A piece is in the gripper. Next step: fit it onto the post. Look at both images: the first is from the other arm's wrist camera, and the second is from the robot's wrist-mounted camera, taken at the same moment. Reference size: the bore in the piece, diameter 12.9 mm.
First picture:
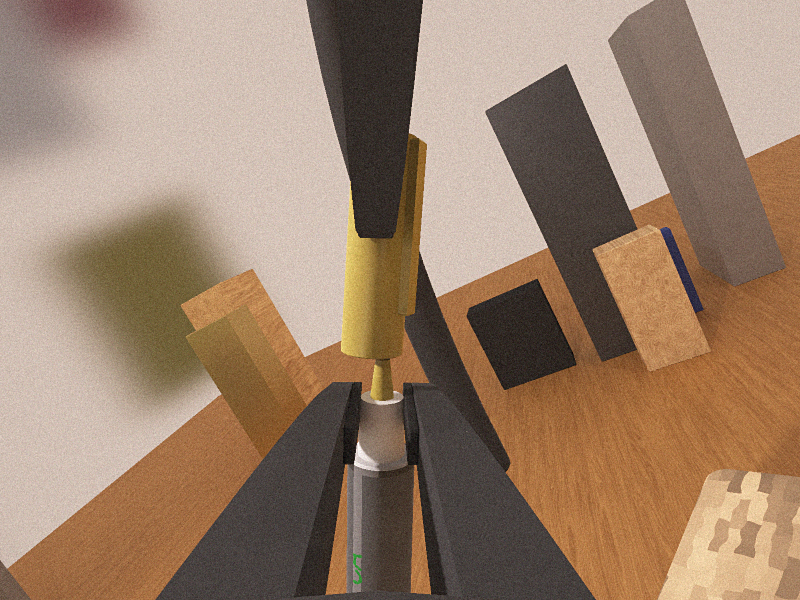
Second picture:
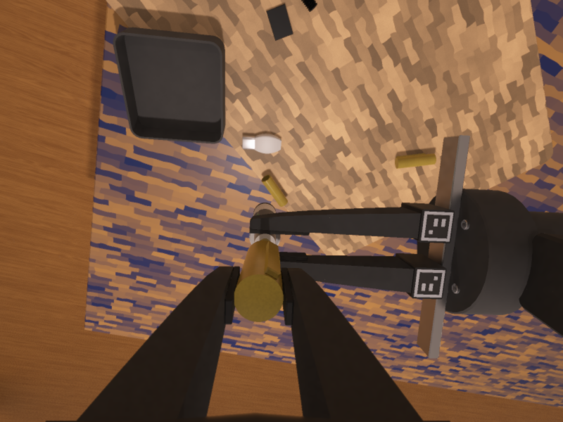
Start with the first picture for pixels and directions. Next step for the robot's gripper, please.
Tilt the piece's rear end 3° left, pivoting on its leading end. Shift the piece 3 mm right and 1 mm to the near side. Then push it straight on.
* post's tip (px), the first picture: [382, 358]
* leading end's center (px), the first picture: [371, 351]
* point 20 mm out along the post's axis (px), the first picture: [384, 281]
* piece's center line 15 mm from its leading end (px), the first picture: [375, 294]
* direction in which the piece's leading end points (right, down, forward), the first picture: [-0.07, 0.99, 0.11]
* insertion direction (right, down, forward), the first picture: [-0.02, 0.99, 0.14]
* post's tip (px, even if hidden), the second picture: [265, 249]
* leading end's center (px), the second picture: [263, 256]
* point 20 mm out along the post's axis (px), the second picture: [265, 262]
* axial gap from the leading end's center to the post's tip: 2 mm
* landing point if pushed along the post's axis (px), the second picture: [263, 255]
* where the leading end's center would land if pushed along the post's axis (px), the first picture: [371, 357]
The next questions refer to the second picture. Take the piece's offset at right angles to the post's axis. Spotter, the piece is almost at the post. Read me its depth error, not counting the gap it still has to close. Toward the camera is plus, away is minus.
-3 mm
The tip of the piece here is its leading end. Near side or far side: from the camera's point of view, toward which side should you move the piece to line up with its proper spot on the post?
Near side
